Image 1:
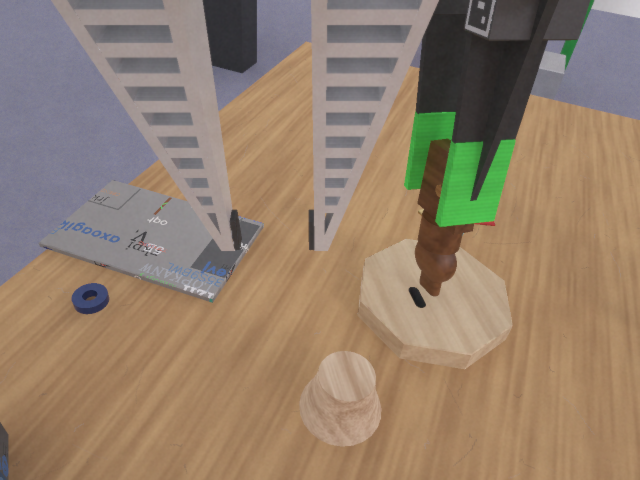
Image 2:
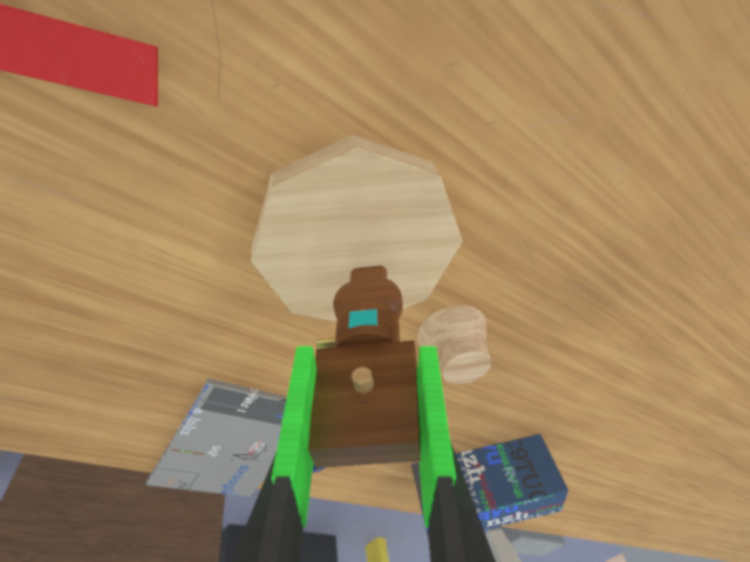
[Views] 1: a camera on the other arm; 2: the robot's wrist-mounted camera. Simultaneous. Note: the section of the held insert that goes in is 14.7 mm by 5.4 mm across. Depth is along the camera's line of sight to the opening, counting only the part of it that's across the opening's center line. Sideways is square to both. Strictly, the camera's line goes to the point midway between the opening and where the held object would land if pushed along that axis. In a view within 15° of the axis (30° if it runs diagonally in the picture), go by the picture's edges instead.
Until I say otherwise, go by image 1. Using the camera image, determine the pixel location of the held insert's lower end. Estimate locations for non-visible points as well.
(429, 288)
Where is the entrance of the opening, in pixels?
(417, 297)
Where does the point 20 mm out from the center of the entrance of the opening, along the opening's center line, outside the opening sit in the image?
(425, 270)
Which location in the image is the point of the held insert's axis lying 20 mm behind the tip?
(435, 256)
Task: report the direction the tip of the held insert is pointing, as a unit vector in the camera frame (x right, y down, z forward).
[-0.05, 0.84, 0.54]
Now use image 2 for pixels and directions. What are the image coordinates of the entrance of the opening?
(368, 274)
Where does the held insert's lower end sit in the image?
(368, 271)
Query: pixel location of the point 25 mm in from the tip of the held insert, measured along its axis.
(367, 315)
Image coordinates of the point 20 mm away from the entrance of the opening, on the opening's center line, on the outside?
(375, 307)
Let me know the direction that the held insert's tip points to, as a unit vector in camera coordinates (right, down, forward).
[0.00, -0.64, 0.77]
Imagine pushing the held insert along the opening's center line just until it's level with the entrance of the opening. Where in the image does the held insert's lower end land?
(366, 263)
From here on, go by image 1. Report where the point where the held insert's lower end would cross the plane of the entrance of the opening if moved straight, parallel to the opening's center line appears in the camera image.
(426, 295)
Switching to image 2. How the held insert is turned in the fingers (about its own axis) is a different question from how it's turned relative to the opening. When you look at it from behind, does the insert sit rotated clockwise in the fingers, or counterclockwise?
counterclockwise
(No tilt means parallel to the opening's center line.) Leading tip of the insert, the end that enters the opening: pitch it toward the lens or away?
Toward the lens
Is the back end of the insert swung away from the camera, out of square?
No
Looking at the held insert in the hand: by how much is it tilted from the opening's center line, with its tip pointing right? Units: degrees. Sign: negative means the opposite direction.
8.9
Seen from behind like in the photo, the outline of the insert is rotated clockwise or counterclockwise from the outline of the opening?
counterclockwise
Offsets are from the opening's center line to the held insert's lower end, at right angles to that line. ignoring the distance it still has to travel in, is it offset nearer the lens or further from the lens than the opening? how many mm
nearer the lens, 5.8 mm
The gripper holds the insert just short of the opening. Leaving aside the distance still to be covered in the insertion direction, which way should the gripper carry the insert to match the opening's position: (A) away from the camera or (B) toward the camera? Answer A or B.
A
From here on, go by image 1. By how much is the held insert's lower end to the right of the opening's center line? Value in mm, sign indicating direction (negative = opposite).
4.4
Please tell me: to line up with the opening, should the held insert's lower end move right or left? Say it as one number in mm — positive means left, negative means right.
4.4
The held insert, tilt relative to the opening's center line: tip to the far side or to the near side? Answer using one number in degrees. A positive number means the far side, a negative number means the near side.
-7.5
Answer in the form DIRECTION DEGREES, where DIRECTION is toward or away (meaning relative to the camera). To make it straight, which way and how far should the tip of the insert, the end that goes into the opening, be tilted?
away 7.5
